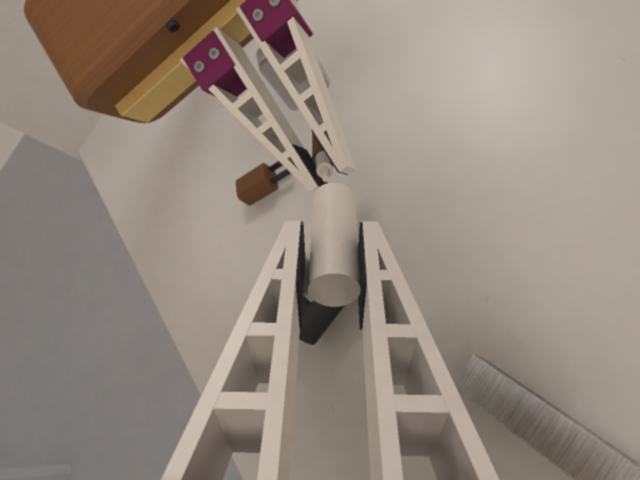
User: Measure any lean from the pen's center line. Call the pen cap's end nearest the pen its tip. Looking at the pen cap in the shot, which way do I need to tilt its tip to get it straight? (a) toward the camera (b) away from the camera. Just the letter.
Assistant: b

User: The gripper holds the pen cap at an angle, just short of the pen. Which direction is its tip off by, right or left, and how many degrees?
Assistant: Right, 4 degrees

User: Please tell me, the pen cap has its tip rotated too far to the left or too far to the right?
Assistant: Too far to the right.

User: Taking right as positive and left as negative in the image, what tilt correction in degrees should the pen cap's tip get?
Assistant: -4°

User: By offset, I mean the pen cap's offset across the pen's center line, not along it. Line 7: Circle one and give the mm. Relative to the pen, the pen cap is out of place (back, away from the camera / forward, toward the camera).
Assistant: Forward, toward the camera, 7 mm

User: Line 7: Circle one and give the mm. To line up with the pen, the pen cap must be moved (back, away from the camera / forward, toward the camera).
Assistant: Back, away from the camera, 7 mm

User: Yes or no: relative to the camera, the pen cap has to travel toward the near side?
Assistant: No

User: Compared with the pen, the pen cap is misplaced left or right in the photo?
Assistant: Right

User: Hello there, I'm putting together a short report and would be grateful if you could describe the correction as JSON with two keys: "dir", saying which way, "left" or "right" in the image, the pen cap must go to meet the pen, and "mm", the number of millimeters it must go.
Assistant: {"dir": "left", "mm": 2}

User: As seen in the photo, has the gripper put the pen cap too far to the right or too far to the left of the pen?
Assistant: It has put it too far to the right.
